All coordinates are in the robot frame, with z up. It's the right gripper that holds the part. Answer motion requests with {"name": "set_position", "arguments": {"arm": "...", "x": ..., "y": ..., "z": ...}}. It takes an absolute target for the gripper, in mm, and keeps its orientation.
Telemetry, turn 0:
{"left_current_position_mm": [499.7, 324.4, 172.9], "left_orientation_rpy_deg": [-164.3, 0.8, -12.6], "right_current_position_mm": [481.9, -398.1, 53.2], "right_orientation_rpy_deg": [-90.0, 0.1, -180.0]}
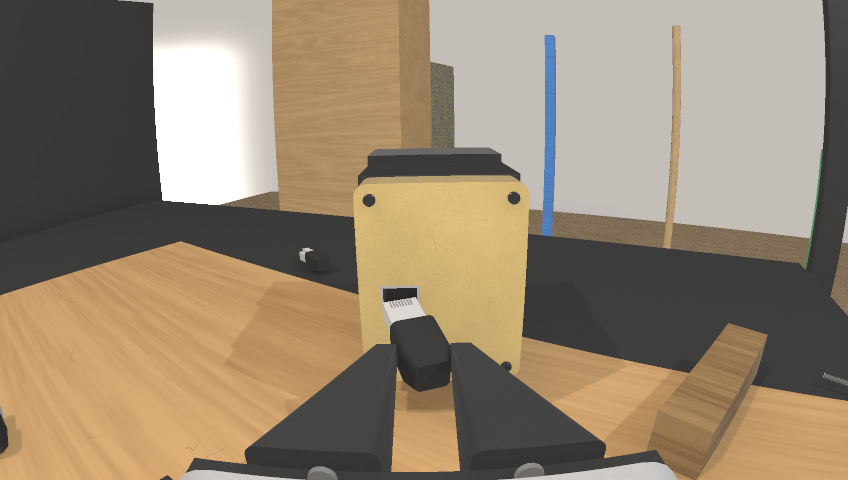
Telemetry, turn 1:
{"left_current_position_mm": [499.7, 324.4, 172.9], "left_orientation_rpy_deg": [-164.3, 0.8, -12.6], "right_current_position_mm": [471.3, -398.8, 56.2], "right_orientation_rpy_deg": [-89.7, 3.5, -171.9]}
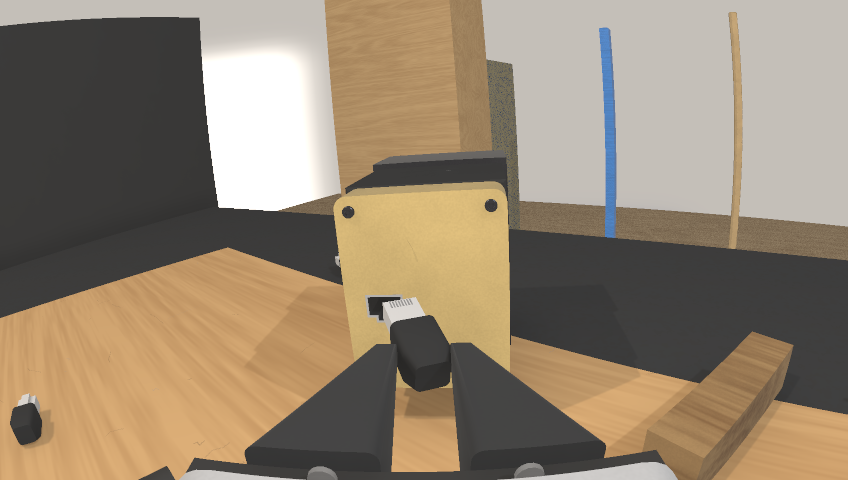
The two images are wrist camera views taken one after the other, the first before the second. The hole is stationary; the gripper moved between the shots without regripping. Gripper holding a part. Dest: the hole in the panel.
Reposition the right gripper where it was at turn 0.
{"name": "set_position", "arguments": {"arm": "right", "x": 481.9, "y": -398.1, "z": 53.2}}
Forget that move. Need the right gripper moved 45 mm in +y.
{"name": "set_position", "arguments": {"arm": "right", "x": 471.3, "y": -353.8, "z": 56.2}}
